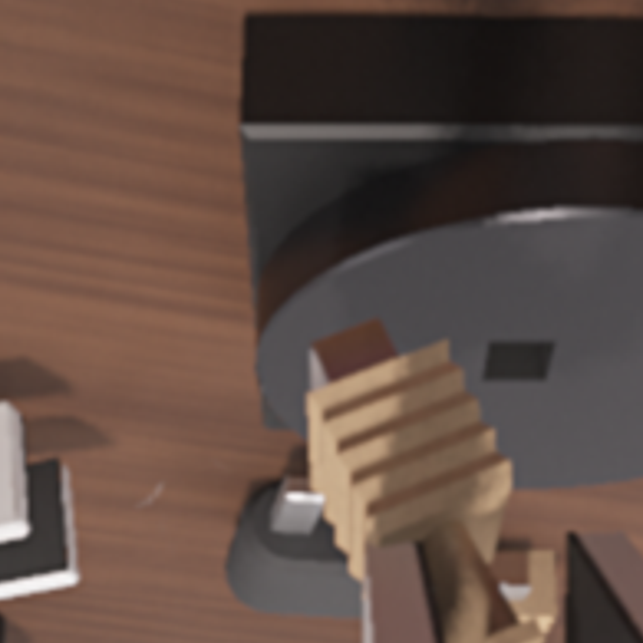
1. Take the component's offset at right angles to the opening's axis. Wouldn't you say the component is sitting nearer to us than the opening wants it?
Yes
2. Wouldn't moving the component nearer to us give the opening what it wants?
No
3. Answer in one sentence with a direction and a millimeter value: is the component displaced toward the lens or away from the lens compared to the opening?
It is displaced 28.0 mm toward the lens.
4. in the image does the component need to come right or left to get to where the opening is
right
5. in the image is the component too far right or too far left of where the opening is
too far left
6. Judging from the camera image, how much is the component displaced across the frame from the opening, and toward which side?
18.3 mm toward the left
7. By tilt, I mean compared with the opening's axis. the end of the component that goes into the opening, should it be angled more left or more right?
right
